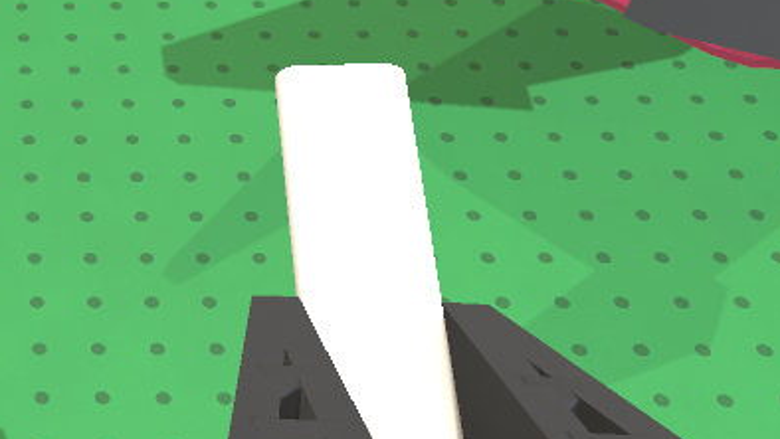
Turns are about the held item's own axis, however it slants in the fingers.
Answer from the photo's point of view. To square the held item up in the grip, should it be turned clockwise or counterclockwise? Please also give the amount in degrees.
Clockwise, 4 deg
